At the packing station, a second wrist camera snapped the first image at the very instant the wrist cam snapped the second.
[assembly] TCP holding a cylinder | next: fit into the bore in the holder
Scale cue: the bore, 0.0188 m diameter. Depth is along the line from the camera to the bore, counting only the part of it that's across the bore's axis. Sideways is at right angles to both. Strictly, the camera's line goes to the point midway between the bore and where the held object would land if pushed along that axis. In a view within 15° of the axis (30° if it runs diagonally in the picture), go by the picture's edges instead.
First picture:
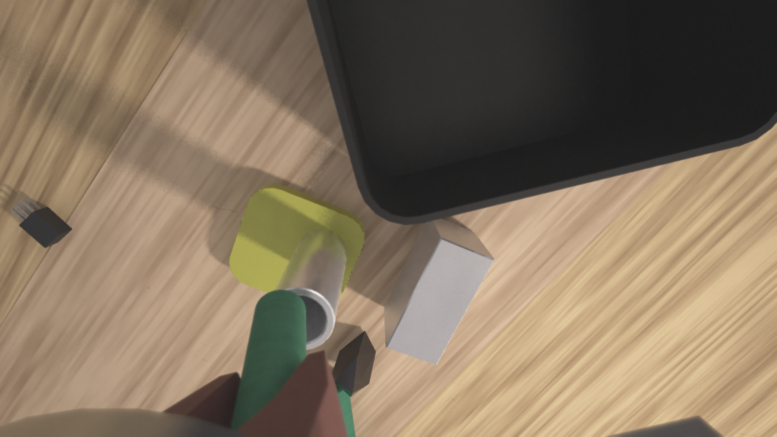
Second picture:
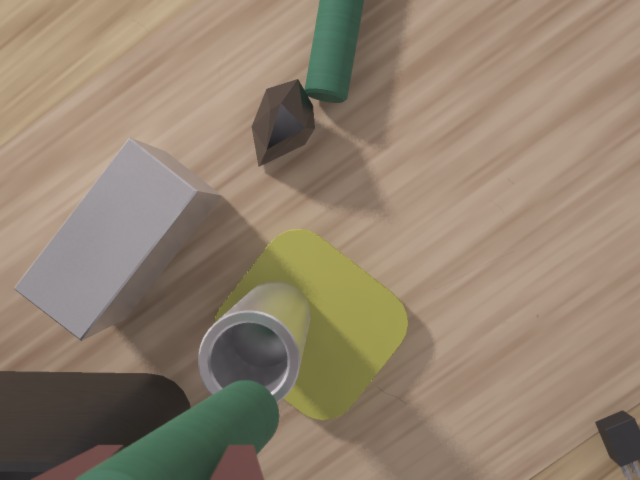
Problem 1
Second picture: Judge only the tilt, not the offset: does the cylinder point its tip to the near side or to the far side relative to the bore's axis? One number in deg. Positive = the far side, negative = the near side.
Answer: 1
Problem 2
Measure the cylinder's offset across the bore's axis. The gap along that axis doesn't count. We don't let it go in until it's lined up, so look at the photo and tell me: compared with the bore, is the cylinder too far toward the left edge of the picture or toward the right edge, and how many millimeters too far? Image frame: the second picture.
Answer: Toward the right edge, 5.2 mm
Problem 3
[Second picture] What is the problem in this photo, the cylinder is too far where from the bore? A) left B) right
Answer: B
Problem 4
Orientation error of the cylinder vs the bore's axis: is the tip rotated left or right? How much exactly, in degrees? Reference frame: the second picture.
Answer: right, 11°
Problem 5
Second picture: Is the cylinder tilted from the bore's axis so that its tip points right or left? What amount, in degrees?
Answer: right, 11°
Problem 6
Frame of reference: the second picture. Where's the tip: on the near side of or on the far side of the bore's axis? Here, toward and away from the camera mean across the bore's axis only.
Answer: far side
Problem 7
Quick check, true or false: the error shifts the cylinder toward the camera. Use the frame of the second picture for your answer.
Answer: False
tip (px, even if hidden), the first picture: [280, 309]
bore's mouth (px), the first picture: [298, 320]
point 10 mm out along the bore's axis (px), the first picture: [292, 337]
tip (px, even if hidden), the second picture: [247, 413]
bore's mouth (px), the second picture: [248, 361]
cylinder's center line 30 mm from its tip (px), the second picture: [193, 459]
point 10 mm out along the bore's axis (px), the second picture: [241, 373]
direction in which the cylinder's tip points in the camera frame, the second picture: [0.16, 0.05, 0.99]
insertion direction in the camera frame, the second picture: [0.00, -0.05, 1.00]
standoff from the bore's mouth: 8.4 mm
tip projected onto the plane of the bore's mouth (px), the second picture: [253, 401]
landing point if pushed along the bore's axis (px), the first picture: [286, 296]
